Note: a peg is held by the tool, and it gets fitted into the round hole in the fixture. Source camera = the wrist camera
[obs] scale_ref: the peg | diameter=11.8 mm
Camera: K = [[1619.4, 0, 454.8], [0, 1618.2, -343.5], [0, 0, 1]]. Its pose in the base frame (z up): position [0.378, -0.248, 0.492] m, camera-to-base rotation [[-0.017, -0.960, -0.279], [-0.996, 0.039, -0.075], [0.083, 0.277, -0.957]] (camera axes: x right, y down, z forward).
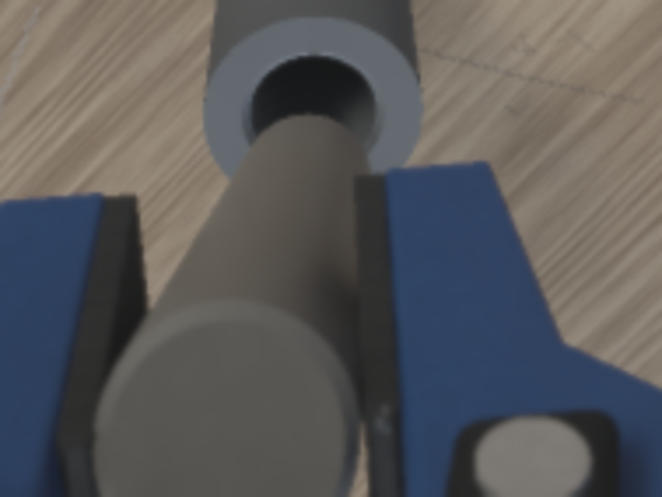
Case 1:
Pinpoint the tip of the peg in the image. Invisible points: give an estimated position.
[306, 181]
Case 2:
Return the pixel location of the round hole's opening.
[313, 115]
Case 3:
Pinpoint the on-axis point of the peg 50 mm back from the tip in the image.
[268, 308]
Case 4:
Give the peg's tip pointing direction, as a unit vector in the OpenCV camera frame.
[-0.04, 0.17, 0.98]
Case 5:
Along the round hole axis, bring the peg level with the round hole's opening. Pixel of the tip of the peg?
[307, 121]
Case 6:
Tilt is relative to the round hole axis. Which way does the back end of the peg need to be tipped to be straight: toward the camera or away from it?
The back end needs to be tipped away from the camera.
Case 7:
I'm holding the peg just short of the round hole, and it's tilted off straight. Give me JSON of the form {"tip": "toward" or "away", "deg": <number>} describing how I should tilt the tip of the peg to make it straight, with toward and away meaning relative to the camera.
{"tip": "toward", "deg": 26}
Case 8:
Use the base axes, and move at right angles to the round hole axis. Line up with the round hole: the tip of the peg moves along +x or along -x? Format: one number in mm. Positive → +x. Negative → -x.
0.6
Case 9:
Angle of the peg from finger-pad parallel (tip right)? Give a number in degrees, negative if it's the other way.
1
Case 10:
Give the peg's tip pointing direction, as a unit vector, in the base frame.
[-0.43, -0.02, -0.90]
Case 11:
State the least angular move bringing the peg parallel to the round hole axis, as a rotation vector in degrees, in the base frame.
[1, -26, 0]
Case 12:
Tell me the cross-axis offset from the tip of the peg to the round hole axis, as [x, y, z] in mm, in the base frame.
[0.6, -0.6, 0.0]
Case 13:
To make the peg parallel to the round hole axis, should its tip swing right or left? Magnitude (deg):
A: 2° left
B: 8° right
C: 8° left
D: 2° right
A
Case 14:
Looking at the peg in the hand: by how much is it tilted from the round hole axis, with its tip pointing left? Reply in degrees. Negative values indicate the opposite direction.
-2
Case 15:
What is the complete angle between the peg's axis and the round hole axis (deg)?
26°
